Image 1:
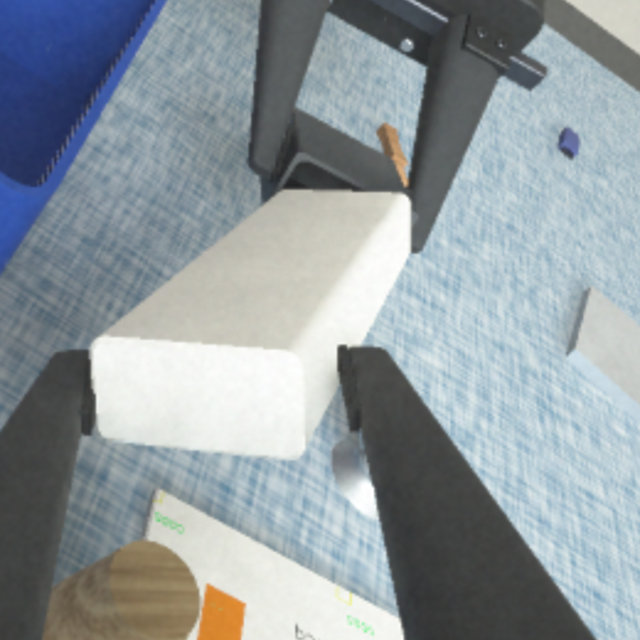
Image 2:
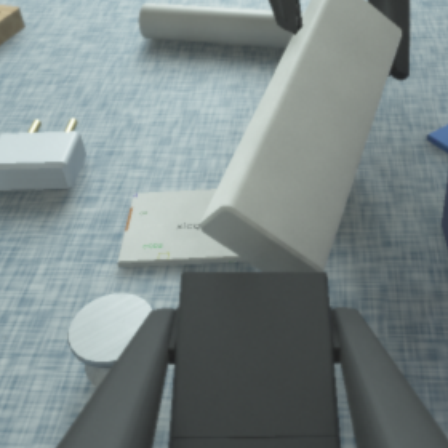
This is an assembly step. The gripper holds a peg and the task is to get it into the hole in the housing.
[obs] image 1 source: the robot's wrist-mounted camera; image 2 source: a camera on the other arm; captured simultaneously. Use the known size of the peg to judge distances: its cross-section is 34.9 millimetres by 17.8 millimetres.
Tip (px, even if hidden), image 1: (342, 223)
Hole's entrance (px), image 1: (340, 214)
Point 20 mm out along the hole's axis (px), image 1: (348, 244)
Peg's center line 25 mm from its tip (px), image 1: (321, 249)
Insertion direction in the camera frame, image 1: [-0.01, -0.33, 0.94]
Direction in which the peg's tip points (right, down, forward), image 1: [0.30, -0.19, 0.94]
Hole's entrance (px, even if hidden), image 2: (254, 291)
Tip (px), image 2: (259, 251)
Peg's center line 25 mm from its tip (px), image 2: (286, 186)
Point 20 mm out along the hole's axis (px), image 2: (254, 230)
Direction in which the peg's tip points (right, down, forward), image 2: [-0.32, 0.73, -0.61]
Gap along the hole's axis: 11.7 mm
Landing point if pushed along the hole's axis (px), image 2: (260, 288)
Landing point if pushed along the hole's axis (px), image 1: (338, 207)
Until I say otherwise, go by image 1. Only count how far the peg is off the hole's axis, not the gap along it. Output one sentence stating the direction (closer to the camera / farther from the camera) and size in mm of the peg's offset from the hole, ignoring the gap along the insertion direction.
The peg is 2.2 mm closer to the camera.
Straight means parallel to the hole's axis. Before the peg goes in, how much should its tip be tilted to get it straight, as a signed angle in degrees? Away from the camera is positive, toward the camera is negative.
-13°
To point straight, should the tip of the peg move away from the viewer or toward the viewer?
toward
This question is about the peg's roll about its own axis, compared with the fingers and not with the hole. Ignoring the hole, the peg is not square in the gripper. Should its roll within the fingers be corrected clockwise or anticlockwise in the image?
Clockwise
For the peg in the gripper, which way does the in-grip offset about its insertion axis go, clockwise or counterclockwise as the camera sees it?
counterclockwise
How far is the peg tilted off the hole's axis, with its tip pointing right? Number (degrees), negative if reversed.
15
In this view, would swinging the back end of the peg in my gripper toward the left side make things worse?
Yes
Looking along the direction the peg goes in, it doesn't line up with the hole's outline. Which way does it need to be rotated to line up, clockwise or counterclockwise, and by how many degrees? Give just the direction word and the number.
clockwise 32
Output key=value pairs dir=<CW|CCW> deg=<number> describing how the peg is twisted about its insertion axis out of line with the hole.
dir=CCW deg=32
